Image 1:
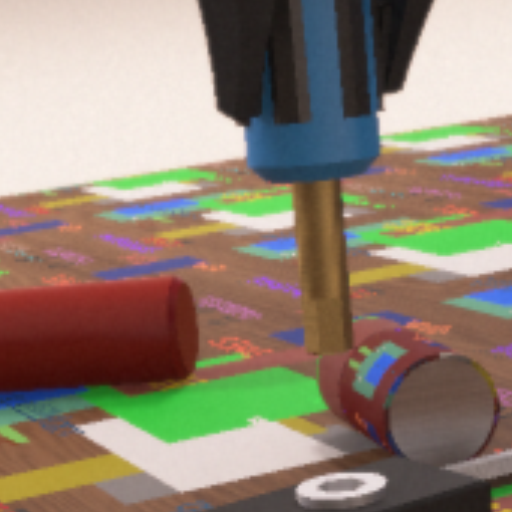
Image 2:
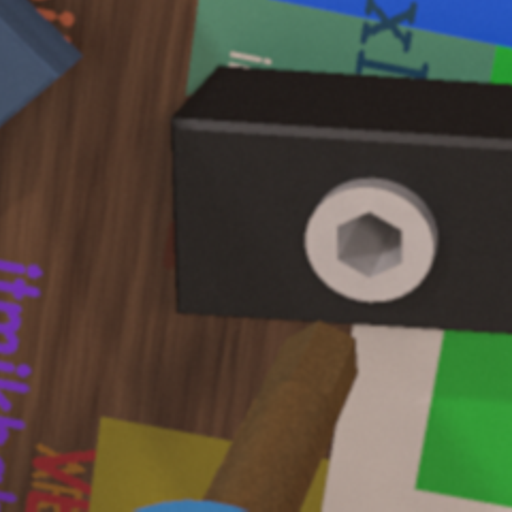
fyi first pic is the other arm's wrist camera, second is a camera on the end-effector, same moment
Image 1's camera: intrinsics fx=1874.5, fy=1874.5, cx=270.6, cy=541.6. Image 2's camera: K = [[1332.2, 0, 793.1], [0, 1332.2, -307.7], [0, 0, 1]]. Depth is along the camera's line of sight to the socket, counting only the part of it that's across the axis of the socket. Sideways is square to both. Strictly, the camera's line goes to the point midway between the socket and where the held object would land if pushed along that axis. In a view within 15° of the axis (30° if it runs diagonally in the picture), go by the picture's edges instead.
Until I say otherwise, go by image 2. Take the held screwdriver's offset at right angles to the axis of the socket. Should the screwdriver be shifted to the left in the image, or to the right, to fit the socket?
It should be shifted to the left.
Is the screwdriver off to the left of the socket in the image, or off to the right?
It's off to the right.
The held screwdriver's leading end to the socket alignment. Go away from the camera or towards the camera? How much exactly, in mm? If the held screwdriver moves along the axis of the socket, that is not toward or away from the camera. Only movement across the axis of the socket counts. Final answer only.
Away, 4 mm
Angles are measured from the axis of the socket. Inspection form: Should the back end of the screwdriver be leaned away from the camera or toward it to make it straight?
The back end should be leaned 2° away from the camera.
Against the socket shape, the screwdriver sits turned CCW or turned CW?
CCW
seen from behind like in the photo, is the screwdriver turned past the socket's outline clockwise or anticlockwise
anticlockwise
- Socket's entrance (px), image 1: (341, 485)
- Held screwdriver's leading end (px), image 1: (330, 351)
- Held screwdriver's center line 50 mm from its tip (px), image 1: (305, 62)
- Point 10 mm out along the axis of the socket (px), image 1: (335, 431)
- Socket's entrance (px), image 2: (369, 245)
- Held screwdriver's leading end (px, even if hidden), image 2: (323, 353)
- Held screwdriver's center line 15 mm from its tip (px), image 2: (275, 455)
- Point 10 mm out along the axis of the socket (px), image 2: (343, 295)
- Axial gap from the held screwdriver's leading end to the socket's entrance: 24 mm
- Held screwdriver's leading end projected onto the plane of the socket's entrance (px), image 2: (388, 225)
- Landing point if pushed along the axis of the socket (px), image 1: (343, 479)
